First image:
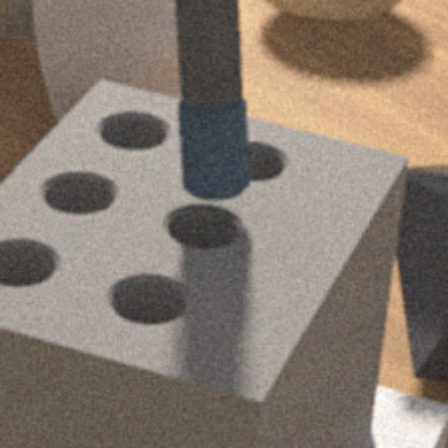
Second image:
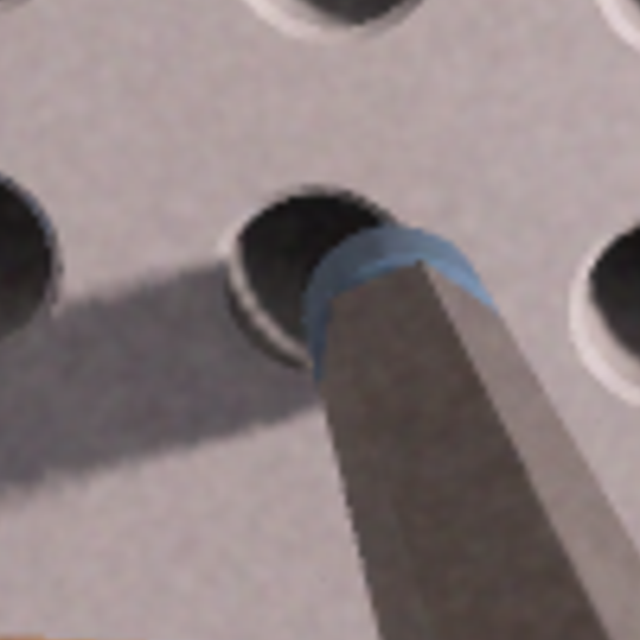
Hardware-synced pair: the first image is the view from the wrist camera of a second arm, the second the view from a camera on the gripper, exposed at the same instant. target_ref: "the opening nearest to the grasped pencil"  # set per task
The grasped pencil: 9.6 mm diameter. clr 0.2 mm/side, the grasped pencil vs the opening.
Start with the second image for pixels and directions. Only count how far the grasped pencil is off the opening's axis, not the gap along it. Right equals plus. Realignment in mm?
-4.3 mm

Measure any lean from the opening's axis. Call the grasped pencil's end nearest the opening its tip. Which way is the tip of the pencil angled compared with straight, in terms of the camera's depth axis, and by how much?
Away from the camera, 11°

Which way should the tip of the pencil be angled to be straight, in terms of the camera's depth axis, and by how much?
Toward the camera, 11°

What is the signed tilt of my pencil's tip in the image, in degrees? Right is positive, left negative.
-5°

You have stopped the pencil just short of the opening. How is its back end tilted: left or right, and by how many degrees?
Right, 5°

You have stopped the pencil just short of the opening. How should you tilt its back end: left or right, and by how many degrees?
Left, 5°
